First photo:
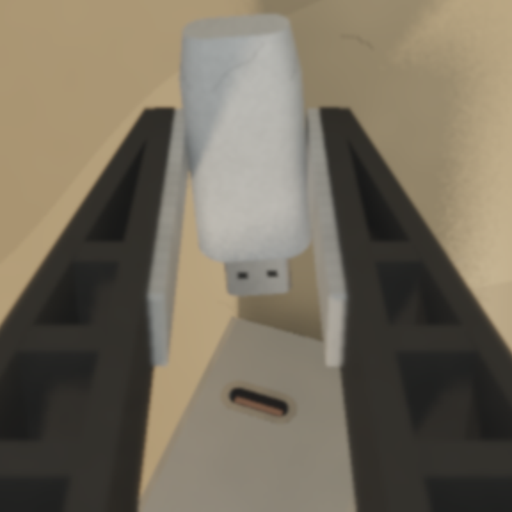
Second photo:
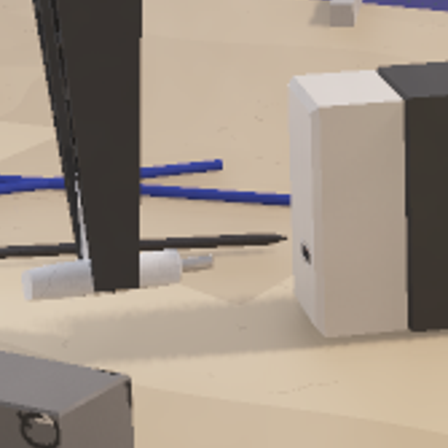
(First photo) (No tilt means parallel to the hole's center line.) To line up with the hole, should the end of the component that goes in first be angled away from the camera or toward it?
away

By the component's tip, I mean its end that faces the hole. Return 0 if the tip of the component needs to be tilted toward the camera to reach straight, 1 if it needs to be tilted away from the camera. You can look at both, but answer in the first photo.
1

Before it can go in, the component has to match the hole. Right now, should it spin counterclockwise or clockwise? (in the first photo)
clockwise

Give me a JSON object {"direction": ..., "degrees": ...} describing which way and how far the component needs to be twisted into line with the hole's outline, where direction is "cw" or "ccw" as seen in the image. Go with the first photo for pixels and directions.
{"direction": "cw", "degrees": 20}

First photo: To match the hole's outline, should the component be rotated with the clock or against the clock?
with

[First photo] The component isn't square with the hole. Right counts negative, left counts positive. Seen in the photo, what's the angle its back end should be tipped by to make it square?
-4°
